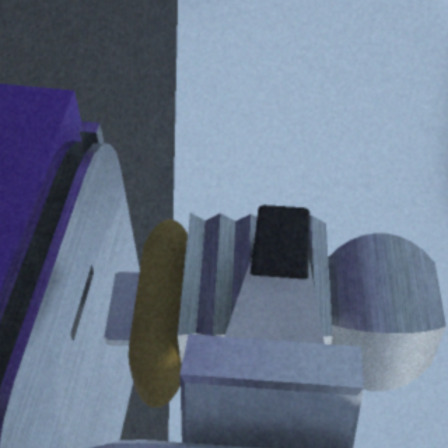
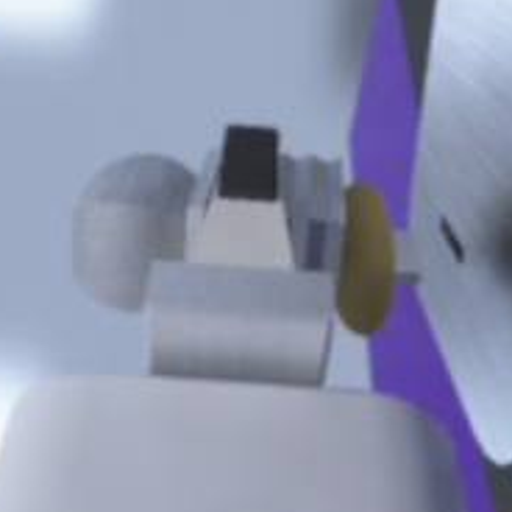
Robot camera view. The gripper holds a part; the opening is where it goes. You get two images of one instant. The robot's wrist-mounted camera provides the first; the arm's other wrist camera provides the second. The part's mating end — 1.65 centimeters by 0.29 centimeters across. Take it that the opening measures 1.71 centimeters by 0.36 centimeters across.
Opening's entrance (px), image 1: (82, 302)
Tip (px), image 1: (110, 307)
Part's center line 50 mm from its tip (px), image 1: (355, 312)
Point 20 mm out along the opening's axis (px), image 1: (177, 311)
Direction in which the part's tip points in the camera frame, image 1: [-1.00, -0.02, -0.03]
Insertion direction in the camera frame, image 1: [-1.00, -0.10, 0.03]
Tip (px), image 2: (416, 257)
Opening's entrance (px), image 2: (451, 238)
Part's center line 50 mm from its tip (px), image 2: (163, 231)
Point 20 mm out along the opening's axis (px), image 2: (350, 232)
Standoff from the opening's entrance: 7.0 mm
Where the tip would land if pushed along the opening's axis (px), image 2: (452, 259)
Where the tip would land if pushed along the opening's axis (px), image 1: (77, 304)

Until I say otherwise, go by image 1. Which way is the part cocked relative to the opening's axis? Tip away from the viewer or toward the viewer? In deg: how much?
Toward, 3 deg

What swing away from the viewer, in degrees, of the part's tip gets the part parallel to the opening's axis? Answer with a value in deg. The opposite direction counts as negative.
3

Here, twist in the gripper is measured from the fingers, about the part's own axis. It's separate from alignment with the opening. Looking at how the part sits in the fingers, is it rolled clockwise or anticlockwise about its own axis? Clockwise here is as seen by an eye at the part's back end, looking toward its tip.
Anticlockwise

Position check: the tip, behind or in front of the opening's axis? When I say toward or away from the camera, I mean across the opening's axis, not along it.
In front

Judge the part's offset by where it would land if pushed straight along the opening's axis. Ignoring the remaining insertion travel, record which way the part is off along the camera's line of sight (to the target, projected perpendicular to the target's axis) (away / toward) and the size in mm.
Toward, 4.0 mm

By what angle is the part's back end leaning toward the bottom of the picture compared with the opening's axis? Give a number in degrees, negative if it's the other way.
-5

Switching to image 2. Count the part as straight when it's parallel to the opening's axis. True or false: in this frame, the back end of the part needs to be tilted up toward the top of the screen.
False

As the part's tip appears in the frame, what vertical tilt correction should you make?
Tip tilted up
